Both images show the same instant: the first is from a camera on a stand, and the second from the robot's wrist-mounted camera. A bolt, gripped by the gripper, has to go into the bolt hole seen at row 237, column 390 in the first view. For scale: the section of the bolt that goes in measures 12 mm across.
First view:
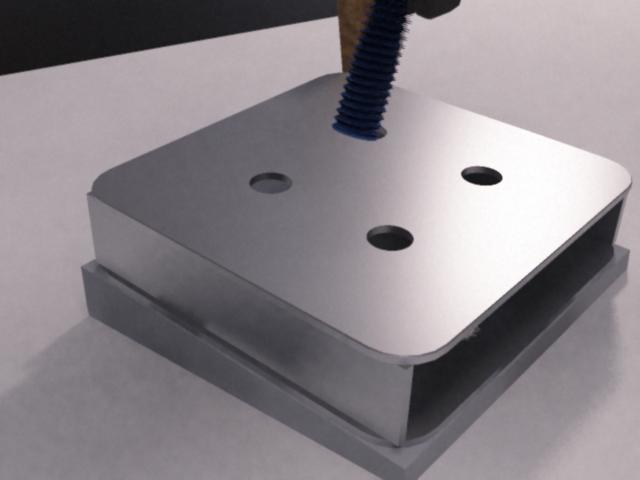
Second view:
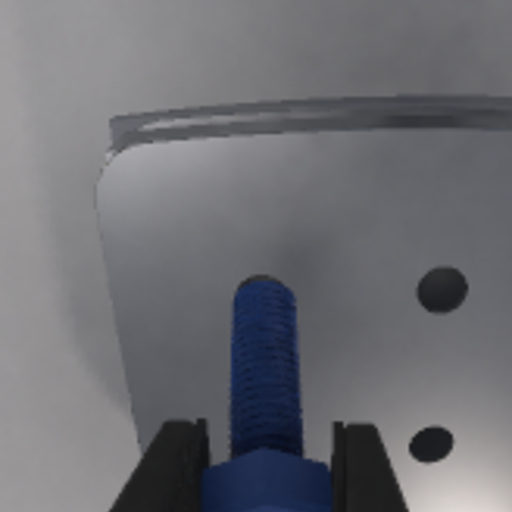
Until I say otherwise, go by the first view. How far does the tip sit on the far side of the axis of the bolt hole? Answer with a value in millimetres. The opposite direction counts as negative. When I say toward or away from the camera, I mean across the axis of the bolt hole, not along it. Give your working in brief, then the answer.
The first view: tip at (354, 133), bolt hole at (390, 237)
The second view: tip at (264, 301), bolt hole at (261, 299)
Let g be the gap along the axis, d the offset away from the first view's camera, and s the offset to the right in the first view
s ≈ -10.9 mm
In the first view it looks 24.3 mm out along the axis: 0.84 g + 0.54 d + 0.01 s = 24.3
In the second view it looks 0.5 mm across the axis (right is positive): 0.63 d - 0.78 s = 0.5
Solving: g = 37.2 mm, d = -12.7 mm
Answer: -12.7
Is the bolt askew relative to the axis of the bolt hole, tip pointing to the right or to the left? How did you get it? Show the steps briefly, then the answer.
Tip at (354, 133)
30 mm back along its center line: (390, 9)
If it were straight, that would be at (360, 11)
The difference has a component of 29.1 px to the right
At about 4.42 px/mm, that's 29.1 / 4.42 = 6.6 mm
Its back end leans asin(6.6 / 30) = 13° that way, so its tip points to the left
Answer: Left
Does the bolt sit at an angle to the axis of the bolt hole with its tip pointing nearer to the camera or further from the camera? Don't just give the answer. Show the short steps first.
If it were straight, the bolt would be seen about 64° from end-on
It's seen about 80° from end-on
Its back end leans 80 - 64 = 16° further from the camera, so its tip points nearer to the camera
Answer: Nearer
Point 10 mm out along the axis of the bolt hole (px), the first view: (392, 206)
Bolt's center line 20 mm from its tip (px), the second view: (265, 387)
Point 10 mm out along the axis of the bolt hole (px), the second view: (261, 317)
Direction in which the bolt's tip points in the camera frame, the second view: [-0.07, -0.80, 0.60]
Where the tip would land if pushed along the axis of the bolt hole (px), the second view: (263, 234)
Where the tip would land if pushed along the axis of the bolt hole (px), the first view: (347, 260)
